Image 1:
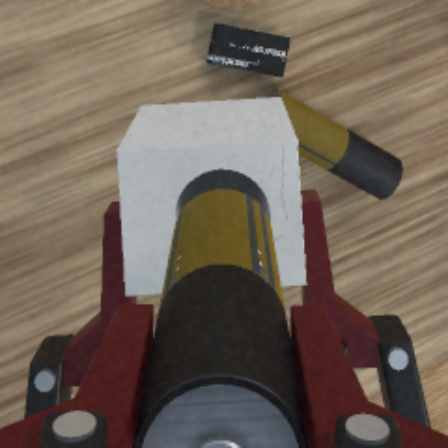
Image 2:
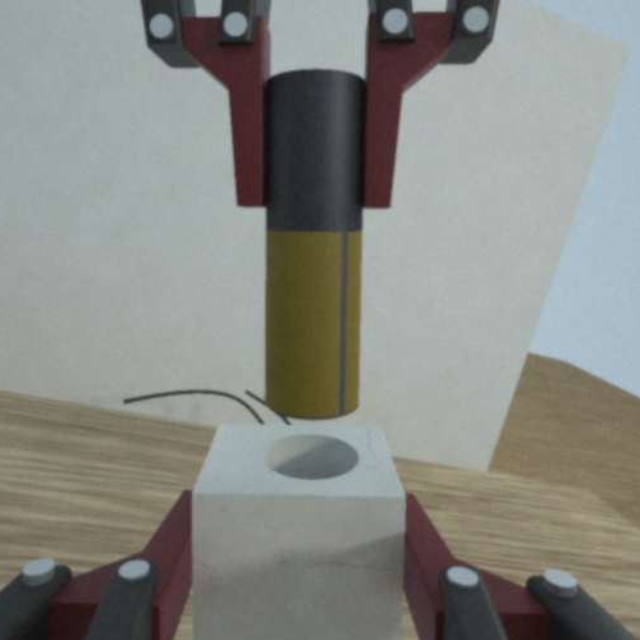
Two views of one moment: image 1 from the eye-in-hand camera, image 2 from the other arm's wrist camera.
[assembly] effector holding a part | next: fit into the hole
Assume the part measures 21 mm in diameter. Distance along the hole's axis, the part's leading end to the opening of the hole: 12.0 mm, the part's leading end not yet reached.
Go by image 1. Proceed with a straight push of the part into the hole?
Yes. It's lined up and straight, so push it straight in.
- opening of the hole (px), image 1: x=222, y=217
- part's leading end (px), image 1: x=223, y=237
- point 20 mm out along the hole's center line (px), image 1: x=222, y=252
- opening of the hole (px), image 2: x=310, y=454
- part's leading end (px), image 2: x=311, y=402
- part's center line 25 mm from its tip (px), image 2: x=313, y=291
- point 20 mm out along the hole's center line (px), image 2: x=311, y=367
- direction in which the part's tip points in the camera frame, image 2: [-0.01, 1.00, 0.08]
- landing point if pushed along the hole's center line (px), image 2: x=310, y=454
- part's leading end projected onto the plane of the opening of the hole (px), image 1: x=223, y=217
